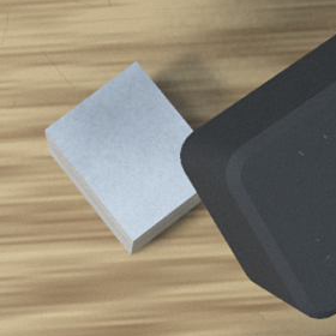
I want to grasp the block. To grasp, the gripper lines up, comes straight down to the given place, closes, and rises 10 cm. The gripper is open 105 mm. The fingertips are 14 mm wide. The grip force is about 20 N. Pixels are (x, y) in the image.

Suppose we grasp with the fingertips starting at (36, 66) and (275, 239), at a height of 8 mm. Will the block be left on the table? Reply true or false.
false
